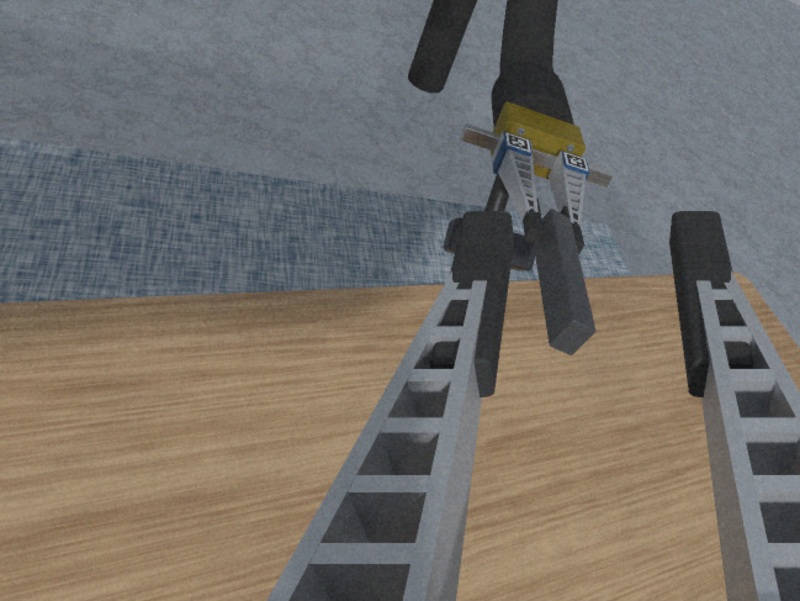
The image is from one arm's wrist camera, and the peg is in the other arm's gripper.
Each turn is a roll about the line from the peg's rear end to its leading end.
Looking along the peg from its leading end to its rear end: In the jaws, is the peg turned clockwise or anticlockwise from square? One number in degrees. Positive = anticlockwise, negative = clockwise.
-14
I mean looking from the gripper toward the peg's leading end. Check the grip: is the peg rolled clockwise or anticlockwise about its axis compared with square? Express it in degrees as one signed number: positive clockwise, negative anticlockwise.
-14
